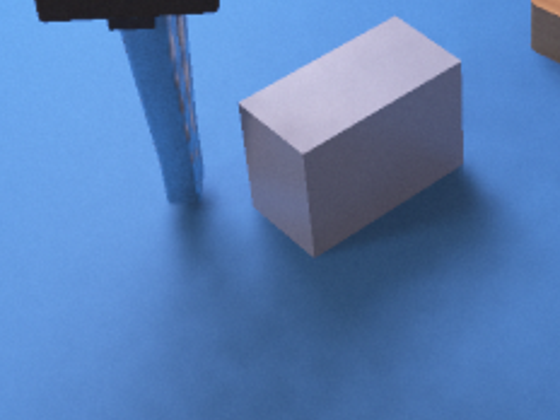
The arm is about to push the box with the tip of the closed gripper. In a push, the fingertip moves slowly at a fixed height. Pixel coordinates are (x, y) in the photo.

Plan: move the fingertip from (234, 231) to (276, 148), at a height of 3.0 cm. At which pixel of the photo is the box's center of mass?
(355, 134)

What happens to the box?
It slides, and turns clockwise by about 20° (seen from above).
